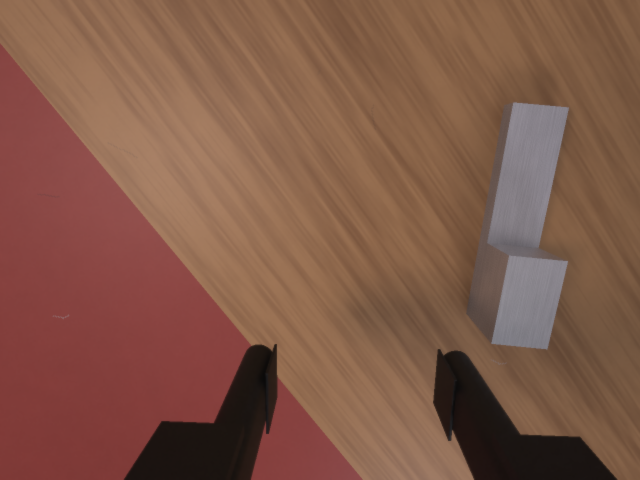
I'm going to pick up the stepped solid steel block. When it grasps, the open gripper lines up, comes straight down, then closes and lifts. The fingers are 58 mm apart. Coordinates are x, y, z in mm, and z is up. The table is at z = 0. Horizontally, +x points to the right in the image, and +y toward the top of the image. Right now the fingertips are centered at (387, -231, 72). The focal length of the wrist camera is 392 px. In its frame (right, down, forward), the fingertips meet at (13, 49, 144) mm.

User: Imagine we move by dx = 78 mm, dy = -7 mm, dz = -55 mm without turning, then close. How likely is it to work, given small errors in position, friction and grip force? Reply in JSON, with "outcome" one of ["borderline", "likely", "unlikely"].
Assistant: {"outcome": "likely"}
